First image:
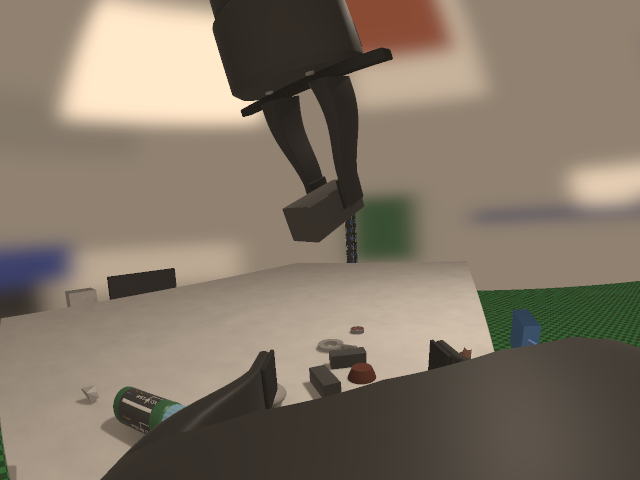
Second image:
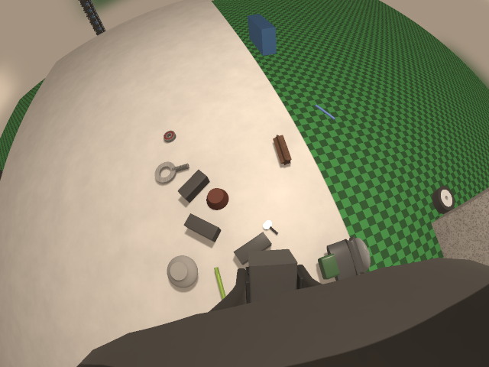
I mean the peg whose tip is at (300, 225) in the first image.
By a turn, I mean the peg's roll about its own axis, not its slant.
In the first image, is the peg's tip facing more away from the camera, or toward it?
Toward
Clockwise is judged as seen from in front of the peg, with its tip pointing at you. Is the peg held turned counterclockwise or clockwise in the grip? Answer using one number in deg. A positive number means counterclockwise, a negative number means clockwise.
0
